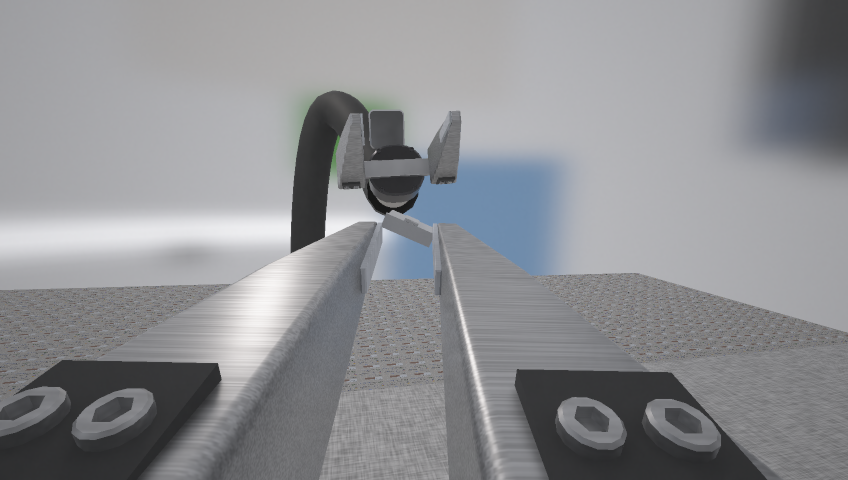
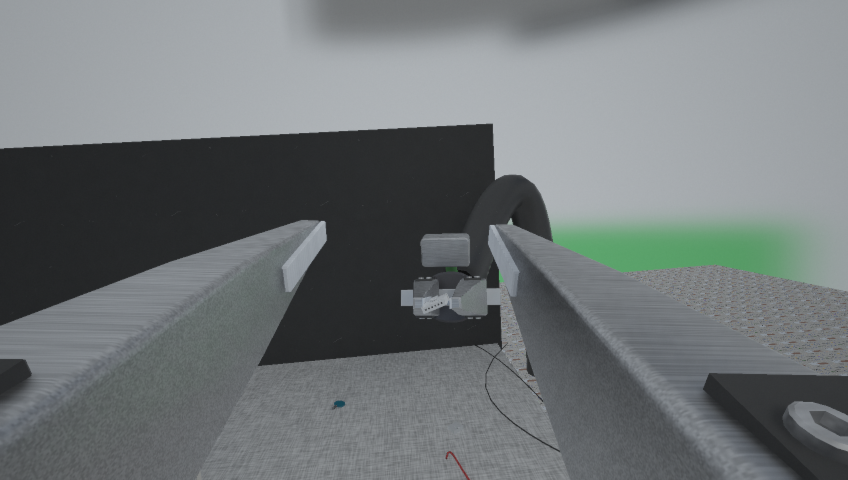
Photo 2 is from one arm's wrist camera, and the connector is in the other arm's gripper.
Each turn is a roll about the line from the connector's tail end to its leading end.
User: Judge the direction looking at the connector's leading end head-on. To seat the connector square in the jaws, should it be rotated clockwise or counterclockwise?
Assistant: clockwise
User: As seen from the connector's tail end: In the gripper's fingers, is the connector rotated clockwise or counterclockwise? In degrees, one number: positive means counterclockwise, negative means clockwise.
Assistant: -22
